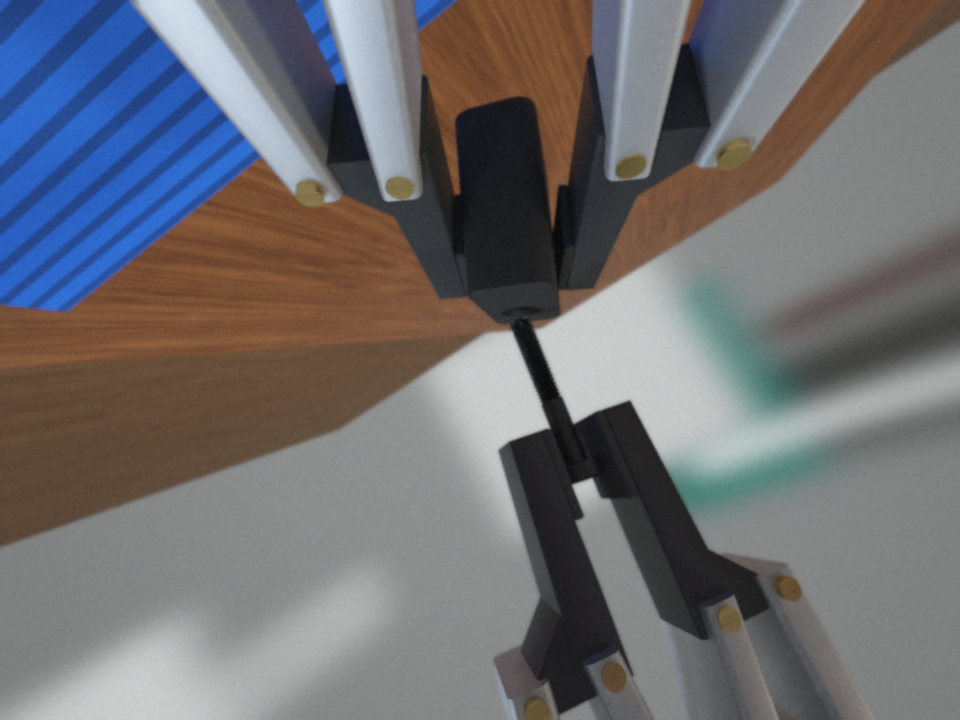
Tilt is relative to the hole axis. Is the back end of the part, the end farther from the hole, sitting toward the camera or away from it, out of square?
Toward the camera
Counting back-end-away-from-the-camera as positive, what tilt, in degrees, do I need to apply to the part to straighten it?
9 degrees
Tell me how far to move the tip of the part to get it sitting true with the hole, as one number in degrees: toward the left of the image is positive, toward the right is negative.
-16°
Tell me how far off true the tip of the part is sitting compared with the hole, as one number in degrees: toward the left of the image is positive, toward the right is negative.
16°
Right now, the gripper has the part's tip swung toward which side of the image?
Left
